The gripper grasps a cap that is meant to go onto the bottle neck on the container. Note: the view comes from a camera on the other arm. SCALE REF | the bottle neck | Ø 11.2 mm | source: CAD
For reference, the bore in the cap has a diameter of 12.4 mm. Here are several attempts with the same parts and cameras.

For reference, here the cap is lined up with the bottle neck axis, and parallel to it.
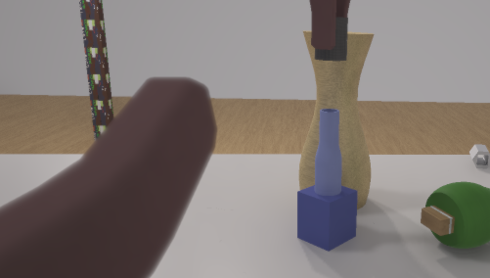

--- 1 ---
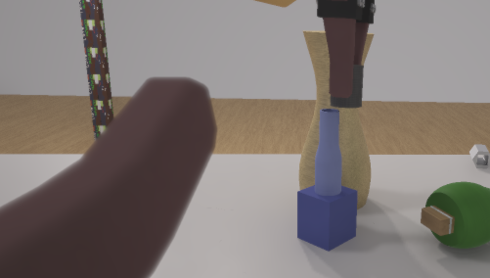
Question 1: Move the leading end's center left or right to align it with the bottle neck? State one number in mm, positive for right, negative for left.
-9.1
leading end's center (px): (345, 105)
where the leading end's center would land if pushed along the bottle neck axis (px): (345, 111)
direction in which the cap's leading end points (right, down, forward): [-0.05, 0.98, 0.21]

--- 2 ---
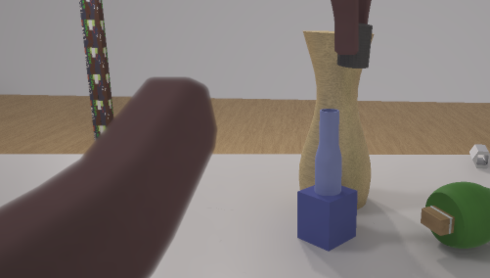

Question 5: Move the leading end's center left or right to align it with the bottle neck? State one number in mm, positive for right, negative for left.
-12.3
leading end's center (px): (352, 65)
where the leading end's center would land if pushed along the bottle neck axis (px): (351, 110)
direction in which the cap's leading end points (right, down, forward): [-0.10, 0.94, 0.32]

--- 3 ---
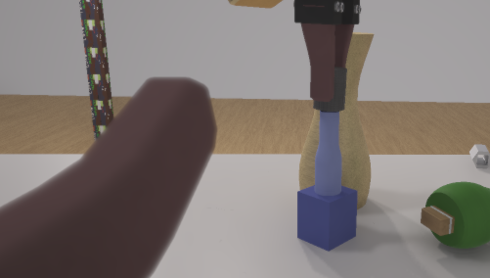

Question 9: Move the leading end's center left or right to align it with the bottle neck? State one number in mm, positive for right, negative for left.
0.4
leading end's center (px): (328, 108)
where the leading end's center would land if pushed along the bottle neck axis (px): (328, 110)
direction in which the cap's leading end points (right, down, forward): [-0.07, 0.96, 0.25]

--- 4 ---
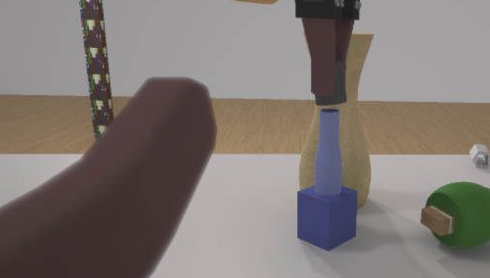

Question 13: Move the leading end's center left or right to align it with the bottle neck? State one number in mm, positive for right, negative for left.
-0.9
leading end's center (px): (331, 102)
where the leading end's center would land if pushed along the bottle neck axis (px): (331, 110)
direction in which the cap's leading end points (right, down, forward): [0.10, 0.97, 0.22]

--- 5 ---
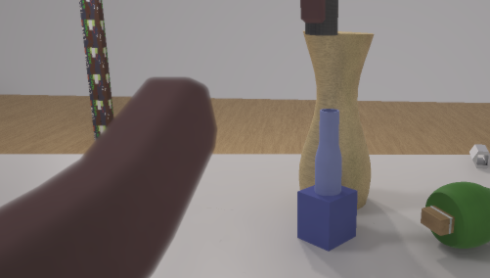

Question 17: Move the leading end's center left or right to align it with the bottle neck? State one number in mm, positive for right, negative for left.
5.2
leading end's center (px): (321, 34)
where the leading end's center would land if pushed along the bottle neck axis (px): (320, 109)
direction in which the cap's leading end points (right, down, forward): [-0.03, 0.96, 0.28]

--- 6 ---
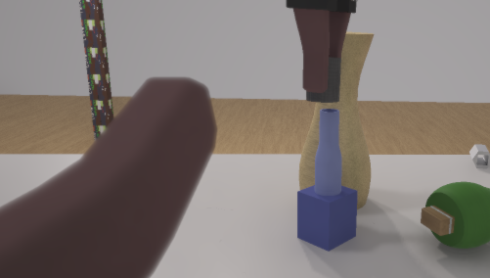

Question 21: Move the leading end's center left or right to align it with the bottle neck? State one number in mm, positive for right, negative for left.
3.9
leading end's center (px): (322, 100)
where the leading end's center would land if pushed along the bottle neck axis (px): (322, 115)
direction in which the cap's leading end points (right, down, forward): [-0.05, 0.98, 0.20]

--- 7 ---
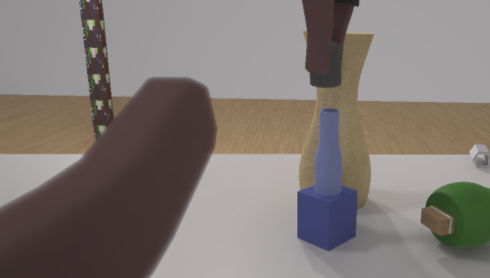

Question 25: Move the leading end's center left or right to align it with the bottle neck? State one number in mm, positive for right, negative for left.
2.5
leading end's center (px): (325, 83)
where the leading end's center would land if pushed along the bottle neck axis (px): (325, 109)
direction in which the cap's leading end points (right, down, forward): [-0.02, 0.92, 0.38]
